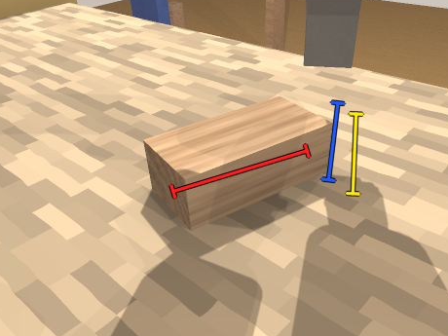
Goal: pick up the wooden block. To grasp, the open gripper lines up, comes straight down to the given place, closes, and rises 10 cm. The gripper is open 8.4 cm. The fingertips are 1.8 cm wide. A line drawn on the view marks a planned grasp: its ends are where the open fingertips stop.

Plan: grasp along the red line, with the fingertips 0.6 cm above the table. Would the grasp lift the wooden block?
No
